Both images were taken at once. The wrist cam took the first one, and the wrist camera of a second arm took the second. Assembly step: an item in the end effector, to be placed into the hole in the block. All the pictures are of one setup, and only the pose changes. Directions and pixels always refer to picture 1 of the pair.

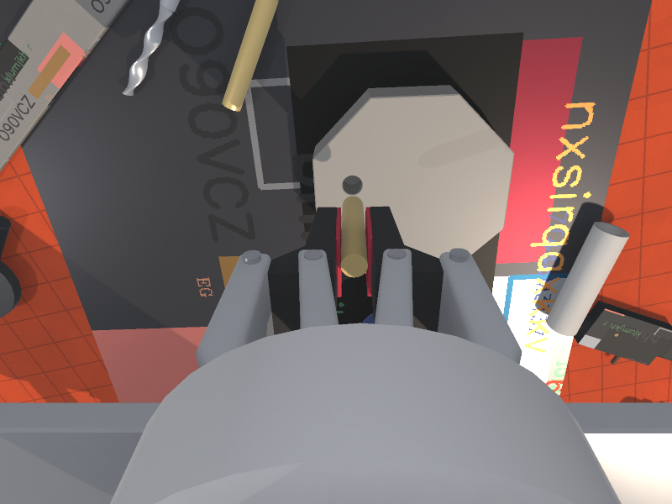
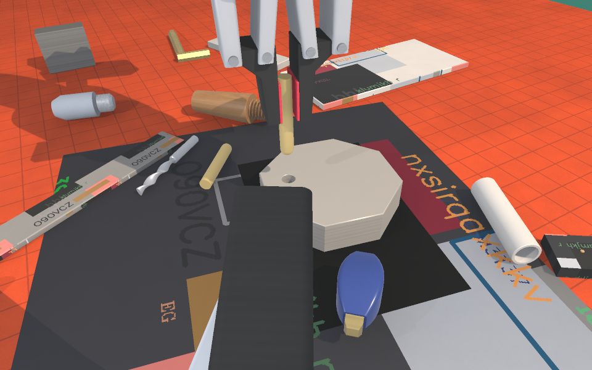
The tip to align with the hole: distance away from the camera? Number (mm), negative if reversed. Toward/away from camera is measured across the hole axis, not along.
0
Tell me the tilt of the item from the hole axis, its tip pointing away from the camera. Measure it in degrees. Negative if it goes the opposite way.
0
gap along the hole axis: 18 mm

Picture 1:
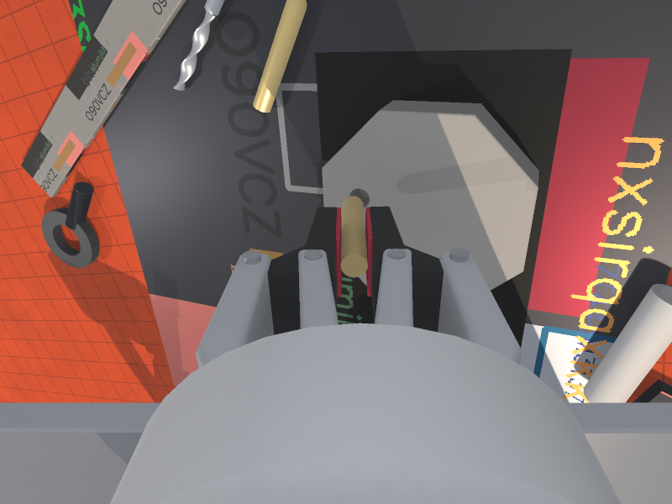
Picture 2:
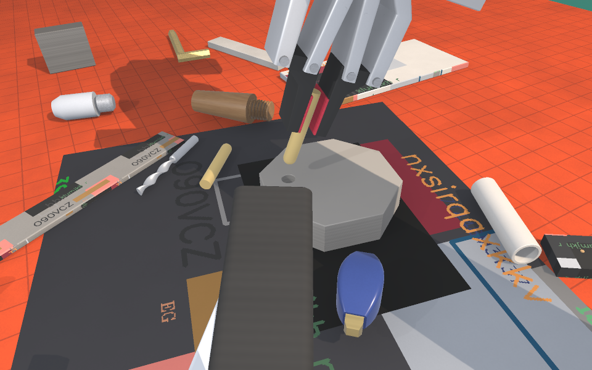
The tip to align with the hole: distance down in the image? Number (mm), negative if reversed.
2
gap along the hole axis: 9 mm

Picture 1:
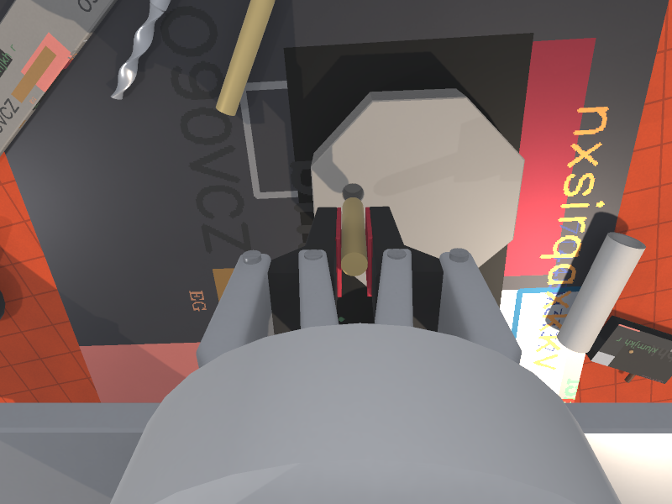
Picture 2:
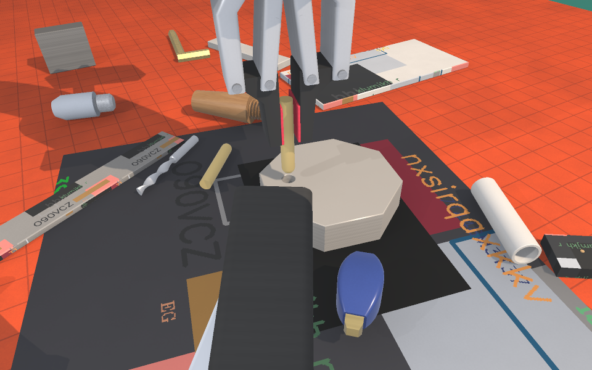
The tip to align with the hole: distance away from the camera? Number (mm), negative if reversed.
-2
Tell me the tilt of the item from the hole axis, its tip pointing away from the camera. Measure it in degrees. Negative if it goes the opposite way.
0
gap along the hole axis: 6 mm

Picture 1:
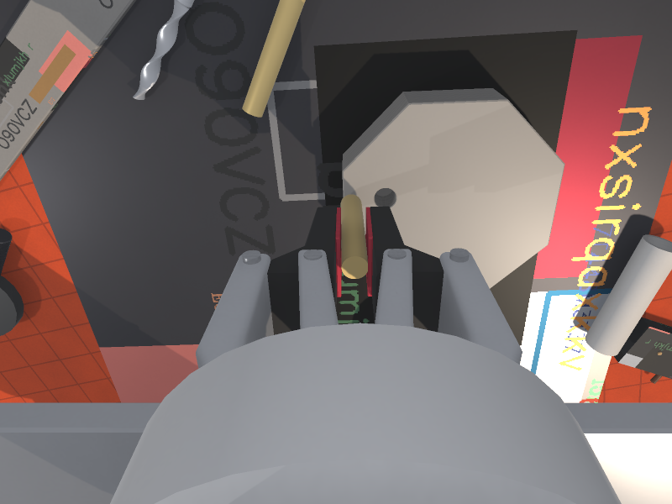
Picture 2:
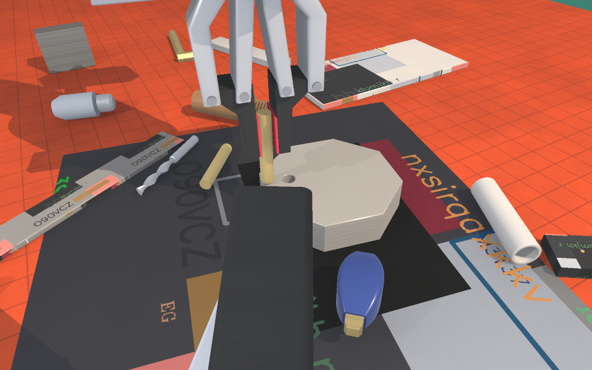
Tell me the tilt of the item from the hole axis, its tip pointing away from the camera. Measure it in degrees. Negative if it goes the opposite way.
-1
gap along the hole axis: 0 mm
